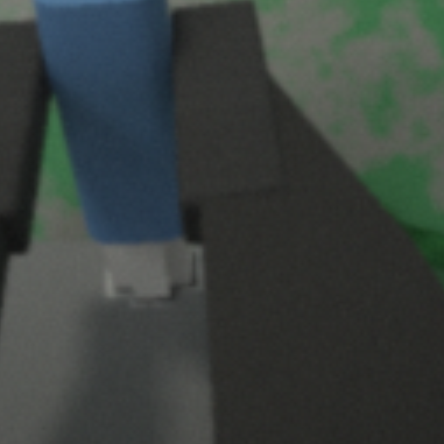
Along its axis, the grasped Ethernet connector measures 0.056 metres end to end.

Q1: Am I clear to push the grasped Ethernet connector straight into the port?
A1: Yes. It's lined up and straight, so guide it straight in.
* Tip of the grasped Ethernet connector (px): (153, 271)
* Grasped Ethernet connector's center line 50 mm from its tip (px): (105, 15)
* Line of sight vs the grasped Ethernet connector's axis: 38°
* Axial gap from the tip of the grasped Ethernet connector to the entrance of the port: 0.1 mm
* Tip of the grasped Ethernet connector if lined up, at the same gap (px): (154, 271)
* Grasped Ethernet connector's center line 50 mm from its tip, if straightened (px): (105, 15)
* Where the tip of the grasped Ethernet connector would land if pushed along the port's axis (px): (153, 271)
